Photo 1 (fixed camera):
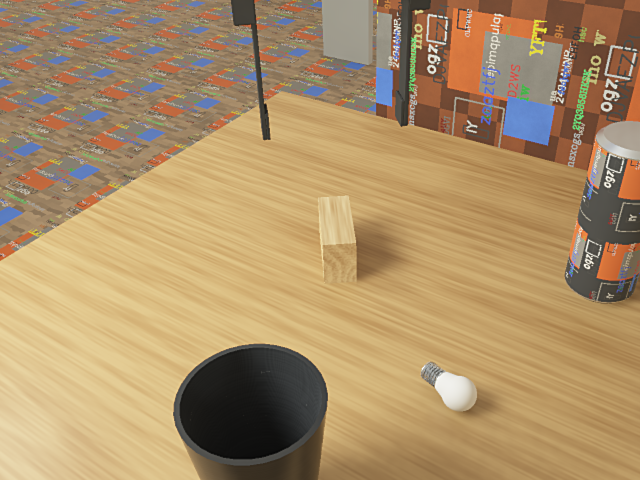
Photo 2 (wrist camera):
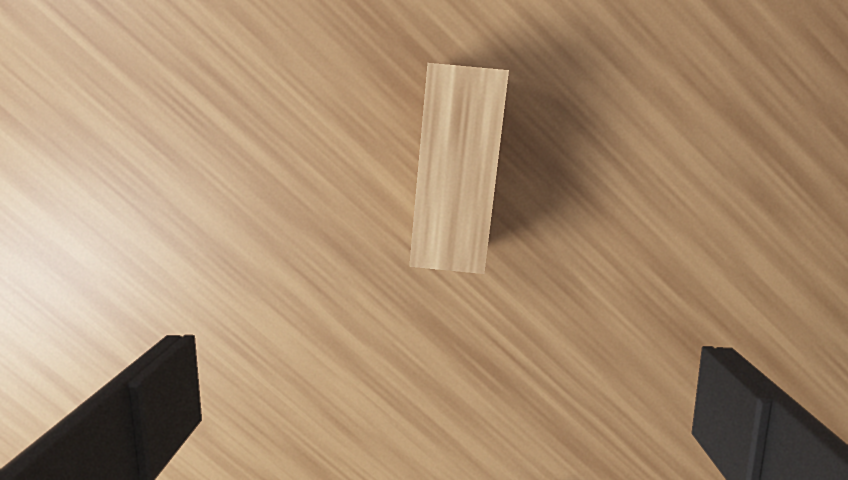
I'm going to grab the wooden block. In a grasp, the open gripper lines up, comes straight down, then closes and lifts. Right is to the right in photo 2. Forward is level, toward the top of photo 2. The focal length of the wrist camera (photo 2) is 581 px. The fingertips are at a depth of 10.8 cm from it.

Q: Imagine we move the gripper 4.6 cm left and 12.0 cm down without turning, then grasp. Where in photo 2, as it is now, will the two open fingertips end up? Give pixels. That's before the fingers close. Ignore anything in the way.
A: [212, 236] and [445, 240]

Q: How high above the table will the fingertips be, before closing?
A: 1.9 cm

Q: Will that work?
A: No
